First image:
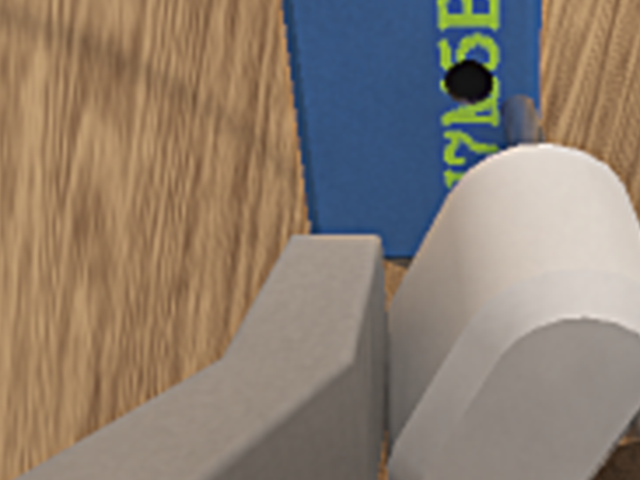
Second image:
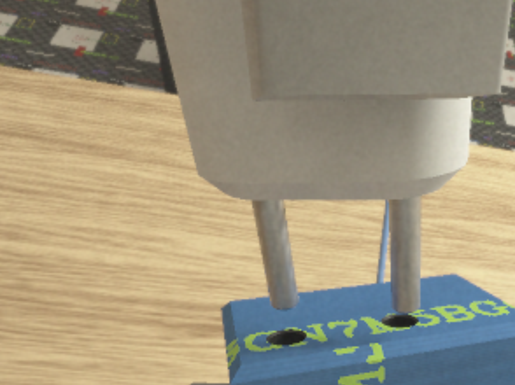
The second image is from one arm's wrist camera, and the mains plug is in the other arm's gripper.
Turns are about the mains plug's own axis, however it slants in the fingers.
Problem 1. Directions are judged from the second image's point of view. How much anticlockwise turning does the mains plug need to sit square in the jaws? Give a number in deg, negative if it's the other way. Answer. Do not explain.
27

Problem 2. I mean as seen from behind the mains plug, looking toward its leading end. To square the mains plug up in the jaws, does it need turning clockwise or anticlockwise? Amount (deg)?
27° anticlockwise

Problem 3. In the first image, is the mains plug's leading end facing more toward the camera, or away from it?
Away

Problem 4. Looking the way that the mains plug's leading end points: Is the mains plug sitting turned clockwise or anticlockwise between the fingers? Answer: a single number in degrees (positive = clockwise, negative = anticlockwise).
27

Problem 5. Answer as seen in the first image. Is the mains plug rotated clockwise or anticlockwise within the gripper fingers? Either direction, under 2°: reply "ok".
Clockwise
